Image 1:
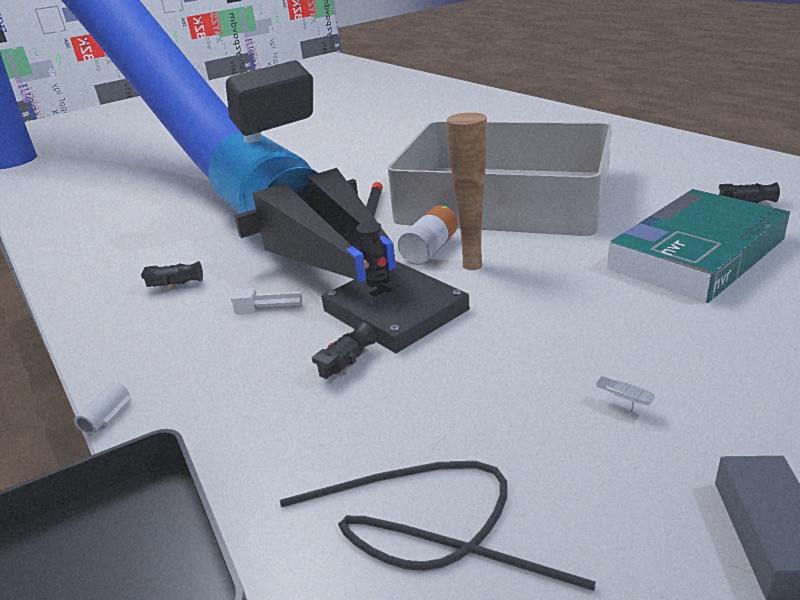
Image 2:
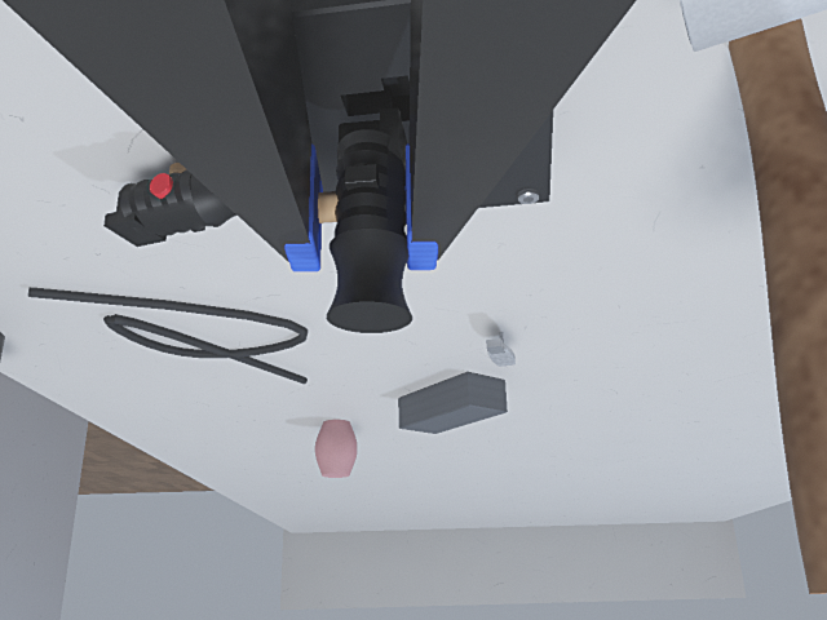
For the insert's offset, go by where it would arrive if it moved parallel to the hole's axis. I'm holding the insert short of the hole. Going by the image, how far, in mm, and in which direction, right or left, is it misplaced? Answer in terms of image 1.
1.1 mm, left
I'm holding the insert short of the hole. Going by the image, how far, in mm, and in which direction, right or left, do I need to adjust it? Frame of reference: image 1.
1.1 mm, right
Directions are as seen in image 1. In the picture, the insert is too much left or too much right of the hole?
Too much left
